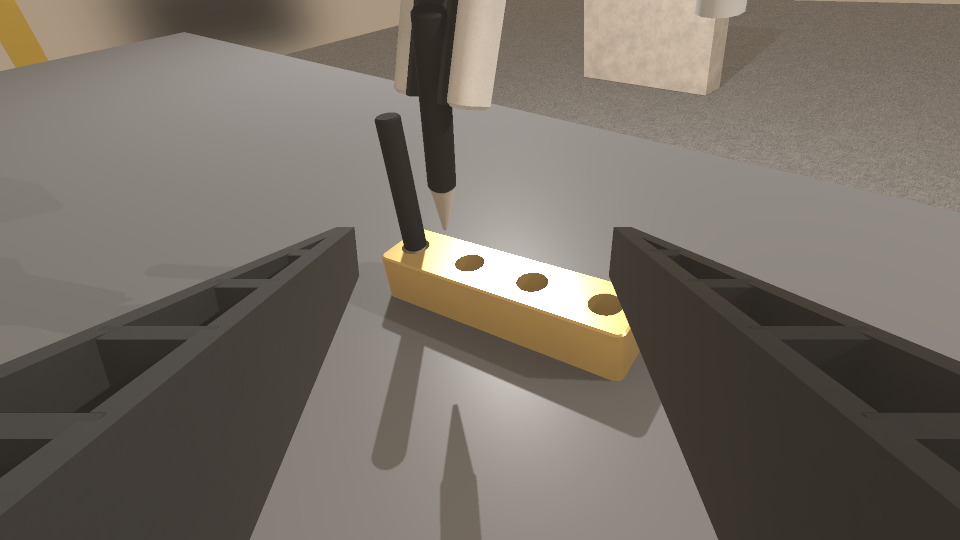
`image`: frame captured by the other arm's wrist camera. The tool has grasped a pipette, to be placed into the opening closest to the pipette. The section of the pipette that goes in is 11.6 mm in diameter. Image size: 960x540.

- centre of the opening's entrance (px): (469, 262)
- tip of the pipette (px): (445, 228)
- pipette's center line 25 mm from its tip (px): (442, 188)
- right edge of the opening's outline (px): (484, 260)
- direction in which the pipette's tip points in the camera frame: [0.00, 0.70, 0.71]
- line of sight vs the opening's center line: 56 degrees
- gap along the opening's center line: 28.6 mm
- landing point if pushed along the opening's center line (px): (453, 275)
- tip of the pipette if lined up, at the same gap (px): (462, 216)

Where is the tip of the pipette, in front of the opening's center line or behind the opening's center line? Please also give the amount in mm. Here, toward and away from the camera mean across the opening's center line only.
9.3 mm in front

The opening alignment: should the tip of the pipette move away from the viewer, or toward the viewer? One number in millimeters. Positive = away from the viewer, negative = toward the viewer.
9.3

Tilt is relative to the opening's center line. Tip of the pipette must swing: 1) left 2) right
2

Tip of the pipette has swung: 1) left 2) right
1

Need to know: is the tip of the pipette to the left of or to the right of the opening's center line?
left

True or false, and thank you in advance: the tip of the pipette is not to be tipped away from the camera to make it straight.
True

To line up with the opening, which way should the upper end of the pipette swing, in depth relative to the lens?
Away from the lens
